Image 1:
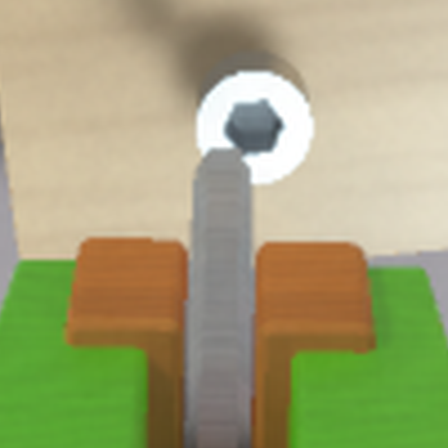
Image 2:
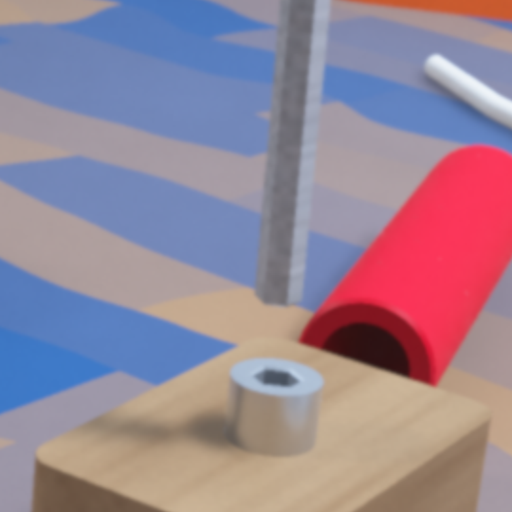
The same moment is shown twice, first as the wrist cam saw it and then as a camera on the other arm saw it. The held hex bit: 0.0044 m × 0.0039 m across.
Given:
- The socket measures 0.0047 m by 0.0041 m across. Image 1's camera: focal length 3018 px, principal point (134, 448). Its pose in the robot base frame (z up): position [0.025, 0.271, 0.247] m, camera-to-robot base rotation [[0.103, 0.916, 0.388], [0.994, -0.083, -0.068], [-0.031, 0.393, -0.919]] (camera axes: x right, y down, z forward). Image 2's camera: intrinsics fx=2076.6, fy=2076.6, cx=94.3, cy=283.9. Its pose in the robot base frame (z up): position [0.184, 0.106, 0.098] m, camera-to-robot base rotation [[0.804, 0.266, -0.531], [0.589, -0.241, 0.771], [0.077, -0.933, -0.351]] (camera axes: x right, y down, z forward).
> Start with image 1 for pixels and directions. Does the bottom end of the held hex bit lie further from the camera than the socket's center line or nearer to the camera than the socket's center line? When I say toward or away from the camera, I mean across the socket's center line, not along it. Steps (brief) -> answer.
Image 1: tip at (223, 170), socket at (253, 128)
Image 2: tip at (277, 300), socket at (276, 376)
Let g be the gap along the axis, d the offset away from image 1's camera, and s the offset to the right in image 1
s ≈ -2.3 mm
In image 1 it looks 3.1 mm out along the axis: 0.29 g + 0.96 d + 0.02 s = 3.1
In image 2 it looks 7.0 mm out along the axis: 0.92 g - 0.21 d + 0.32 s = 7.0
Solving: g = 8.6 mm, d = 0.7 mm
Answer: Further

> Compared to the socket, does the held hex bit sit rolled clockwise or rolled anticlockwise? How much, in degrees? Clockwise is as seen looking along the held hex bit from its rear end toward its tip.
7 deg clockwise

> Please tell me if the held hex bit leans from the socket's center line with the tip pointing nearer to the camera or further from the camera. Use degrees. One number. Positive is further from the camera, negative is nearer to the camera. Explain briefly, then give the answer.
Tip at (223, 170)
50 mm back along its center line: (218, 407)
If it were straight, that would be at (221, 427)
The difference has a component of 19.7 px nearer to the camera
At about 15.39 px/mm, that's 19.7 / 15.39 = 1.3 mm
Its rear end leans asin(1.3 / 50) = 1° that way, so its tip points further from the camera
Answer: 1
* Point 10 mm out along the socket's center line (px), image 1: (254, 167)
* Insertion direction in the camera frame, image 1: [0.03, -0.39, 0.92]
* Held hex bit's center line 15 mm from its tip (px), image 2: (291, 145)
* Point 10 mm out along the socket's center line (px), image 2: (288, 278)
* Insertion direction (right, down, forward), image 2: [-0.08, 0.93, 0.35]
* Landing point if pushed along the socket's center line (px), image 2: (267, 384)
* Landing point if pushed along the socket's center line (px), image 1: (224, 136)
